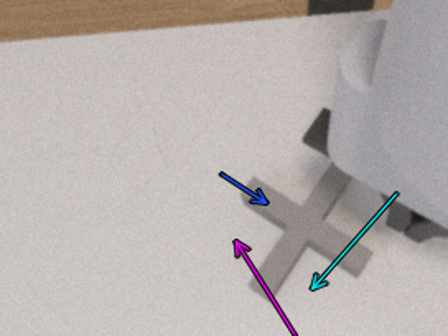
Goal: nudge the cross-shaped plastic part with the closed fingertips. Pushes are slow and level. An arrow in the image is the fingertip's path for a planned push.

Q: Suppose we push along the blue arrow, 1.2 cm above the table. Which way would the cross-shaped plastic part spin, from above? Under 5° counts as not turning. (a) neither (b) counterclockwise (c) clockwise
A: a
